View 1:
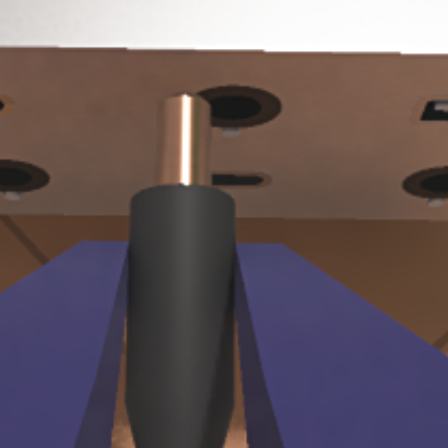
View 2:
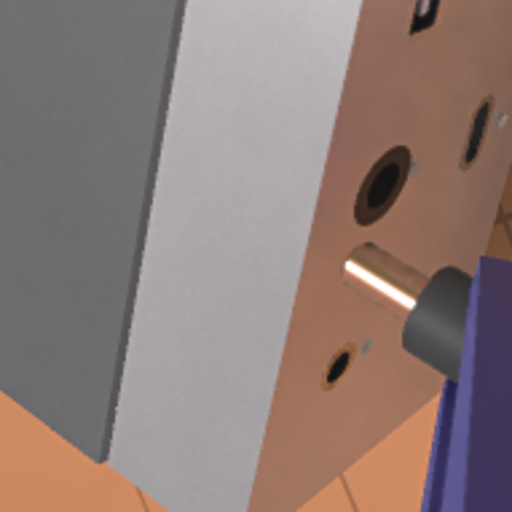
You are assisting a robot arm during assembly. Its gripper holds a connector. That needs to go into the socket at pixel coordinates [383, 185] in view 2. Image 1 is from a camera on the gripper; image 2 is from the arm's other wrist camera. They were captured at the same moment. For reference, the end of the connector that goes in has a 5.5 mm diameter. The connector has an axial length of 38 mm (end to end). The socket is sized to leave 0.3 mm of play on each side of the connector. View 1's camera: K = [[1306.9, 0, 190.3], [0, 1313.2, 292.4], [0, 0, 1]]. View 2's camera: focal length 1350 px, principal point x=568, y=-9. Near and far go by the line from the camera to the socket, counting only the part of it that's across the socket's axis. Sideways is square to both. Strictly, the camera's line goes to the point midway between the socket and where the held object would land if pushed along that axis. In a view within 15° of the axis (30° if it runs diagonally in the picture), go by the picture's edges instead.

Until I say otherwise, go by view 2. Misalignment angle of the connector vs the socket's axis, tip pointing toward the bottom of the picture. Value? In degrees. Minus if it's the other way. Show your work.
Tip at x=353, y=260
10 mm back along its center line: x=424, y=304
If it were straight, that would be at x=424, y=304
The difference has a component of 0.0 px toward the bottom of the picture
At about 9.46 px/mm, that's 0.0 / 9.46 = 0.0 mm
Its back end leans asin(0.0 / 10) = 0° that way
=> 0
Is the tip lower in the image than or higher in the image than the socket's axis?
lower
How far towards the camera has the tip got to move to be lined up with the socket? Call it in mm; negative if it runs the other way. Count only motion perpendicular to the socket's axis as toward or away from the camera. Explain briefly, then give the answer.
View 2: tip at x=353, y=260, socket at x=383, y=185
View 1: tip at x=184, y=100, socket at x=233, y=107
Let g be the gap along the axis, d the offset away from view 2's camera, and s the offset downward in view 2
s ≈ 8.8 mm
In view 2 it looks 1.4 mm out along the axis: 0.9 g + 0.43 d - 0.01 s = 1.4
In view 1 it looks -4.9 mm across the axis (right is positive): -0.64 d - 0.77 s = -4.9
Solving: g = 3.1 mm, d = -2.9 mm
=> -2.9
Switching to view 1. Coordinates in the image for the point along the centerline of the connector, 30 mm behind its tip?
x=179, y=394
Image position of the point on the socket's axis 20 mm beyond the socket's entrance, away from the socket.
x=232, y=286
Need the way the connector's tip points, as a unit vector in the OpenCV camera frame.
[0.01, -0.95, 0.30]
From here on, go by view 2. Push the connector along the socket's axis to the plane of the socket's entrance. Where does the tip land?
x=332, y=247
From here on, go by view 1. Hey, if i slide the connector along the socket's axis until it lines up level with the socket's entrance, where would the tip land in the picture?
x=184, y=73
